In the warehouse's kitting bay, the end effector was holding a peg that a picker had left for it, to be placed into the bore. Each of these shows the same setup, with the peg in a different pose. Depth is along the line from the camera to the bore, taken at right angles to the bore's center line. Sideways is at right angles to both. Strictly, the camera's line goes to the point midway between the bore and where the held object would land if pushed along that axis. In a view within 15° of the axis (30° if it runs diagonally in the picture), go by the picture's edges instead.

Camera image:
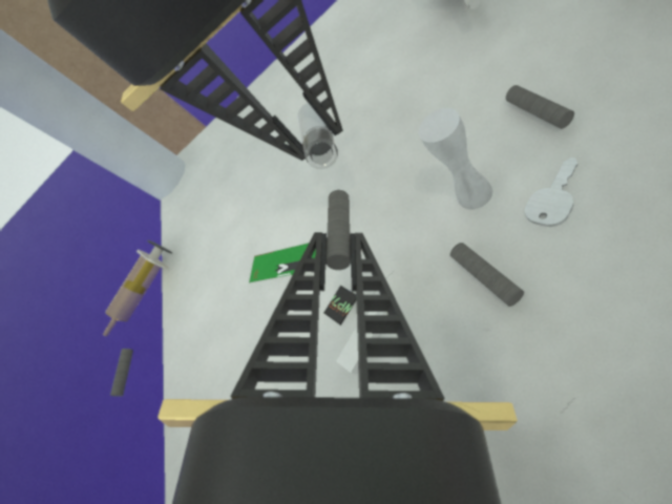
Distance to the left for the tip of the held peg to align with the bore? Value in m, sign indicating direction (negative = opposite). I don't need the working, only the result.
0.0022
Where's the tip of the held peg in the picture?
[338, 197]
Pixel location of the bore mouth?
[321, 154]
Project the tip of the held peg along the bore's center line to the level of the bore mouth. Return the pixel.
[332, 176]

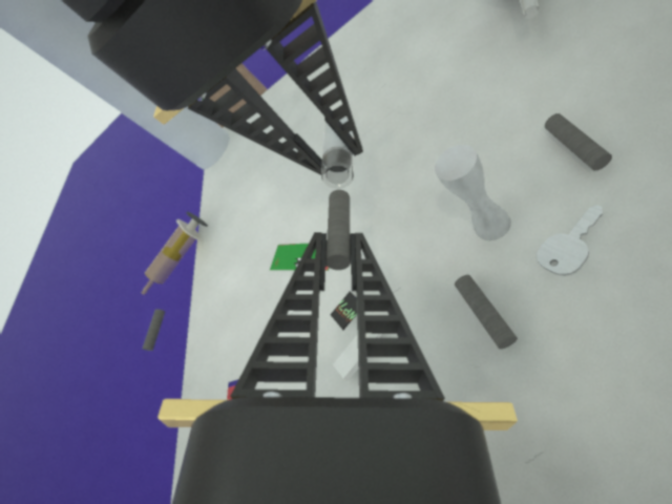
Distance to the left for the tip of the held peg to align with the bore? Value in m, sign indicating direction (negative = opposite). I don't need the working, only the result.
0.0011
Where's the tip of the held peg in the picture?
[339, 197]
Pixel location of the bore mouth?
[337, 175]
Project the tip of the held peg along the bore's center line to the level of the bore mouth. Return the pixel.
[339, 177]

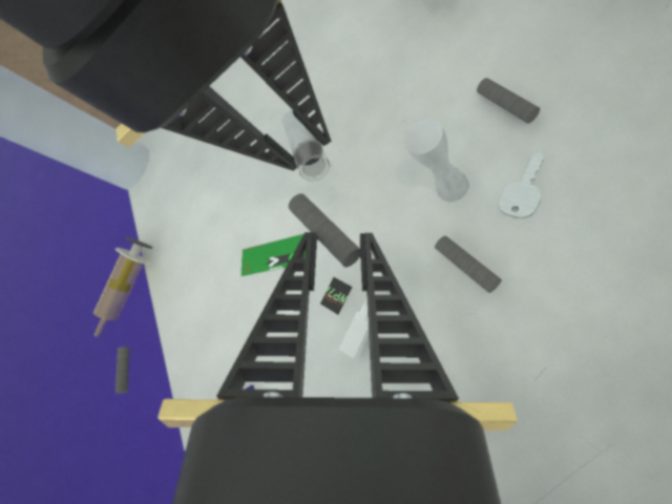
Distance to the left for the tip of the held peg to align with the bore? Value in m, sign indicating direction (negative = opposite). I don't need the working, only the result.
-0.0144
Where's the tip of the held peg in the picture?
[297, 202]
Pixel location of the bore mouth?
[314, 168]
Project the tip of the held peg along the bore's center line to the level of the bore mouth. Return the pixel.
[286, 171]

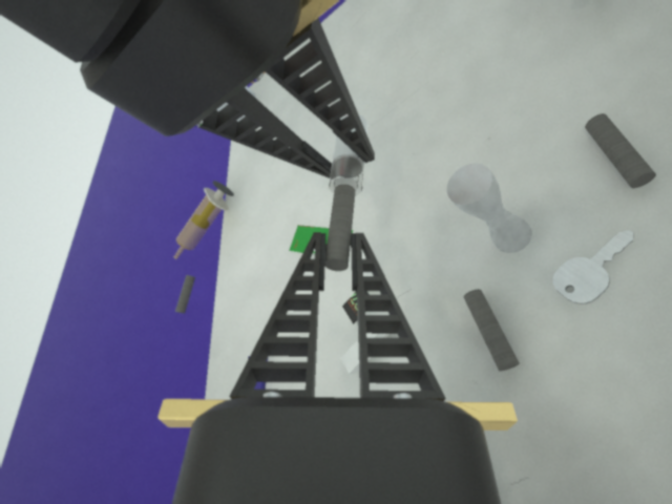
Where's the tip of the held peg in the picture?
[344, 191]
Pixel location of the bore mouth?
[345, 186]
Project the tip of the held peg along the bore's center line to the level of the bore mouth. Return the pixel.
[345, 182]

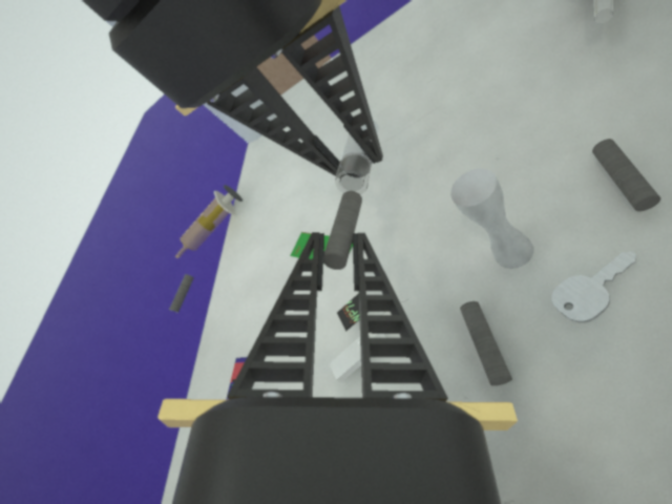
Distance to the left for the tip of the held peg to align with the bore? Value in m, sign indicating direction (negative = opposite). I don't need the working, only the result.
0.0022
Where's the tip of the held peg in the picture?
[352, 199]
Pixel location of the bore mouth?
[351, 183]
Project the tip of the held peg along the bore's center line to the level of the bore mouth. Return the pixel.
[355, 185]

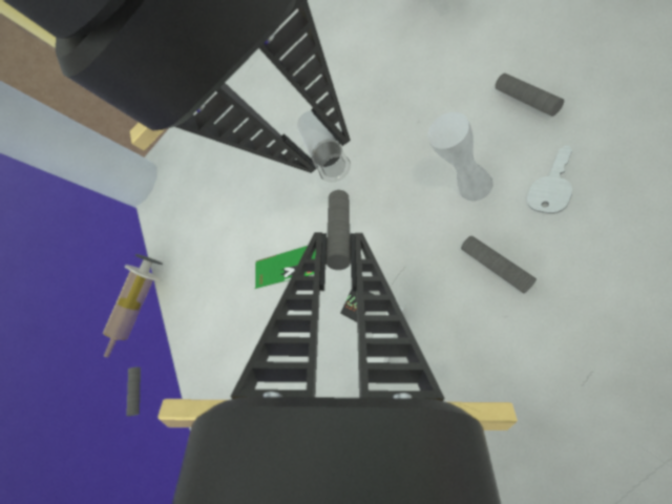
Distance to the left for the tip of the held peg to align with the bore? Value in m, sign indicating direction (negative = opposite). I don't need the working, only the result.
-0.0052
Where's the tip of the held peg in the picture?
[338, 197]
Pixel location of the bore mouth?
[334, 168]
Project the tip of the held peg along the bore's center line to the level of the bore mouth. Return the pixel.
[329, 180]

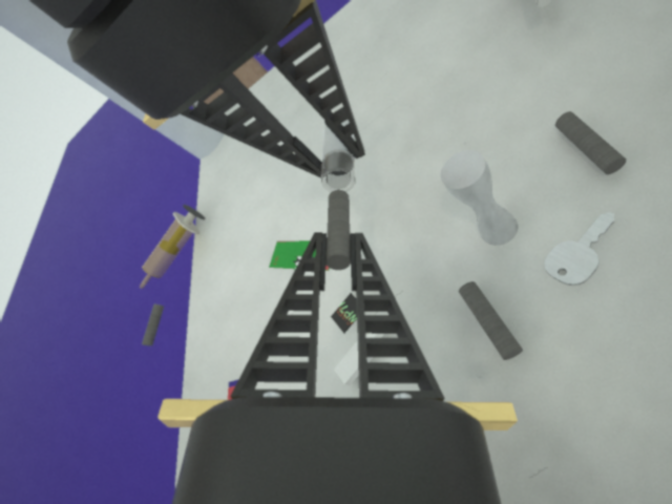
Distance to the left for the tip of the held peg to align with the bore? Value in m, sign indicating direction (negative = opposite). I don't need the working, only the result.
0.0002
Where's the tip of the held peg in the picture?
[338, 197]
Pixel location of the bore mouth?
[338, 181]
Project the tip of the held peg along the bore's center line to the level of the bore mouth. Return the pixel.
[338, 187]

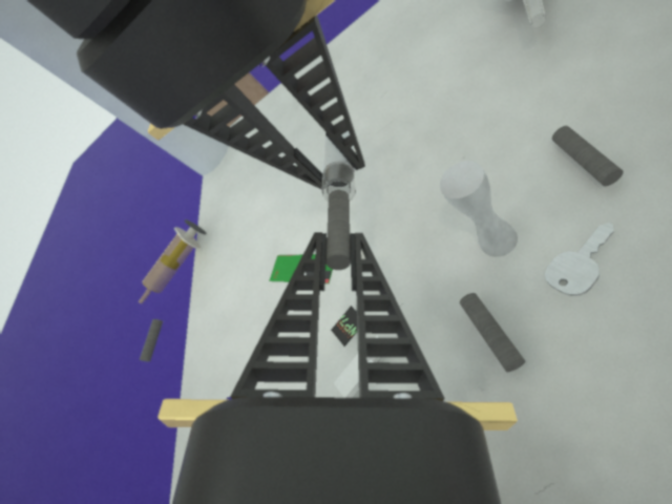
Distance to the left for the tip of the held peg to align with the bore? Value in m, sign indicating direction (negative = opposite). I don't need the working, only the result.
0.0000
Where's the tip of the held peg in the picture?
[338, 197]
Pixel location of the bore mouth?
[338, 191]
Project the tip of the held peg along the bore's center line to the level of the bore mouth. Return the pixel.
[338, 191]
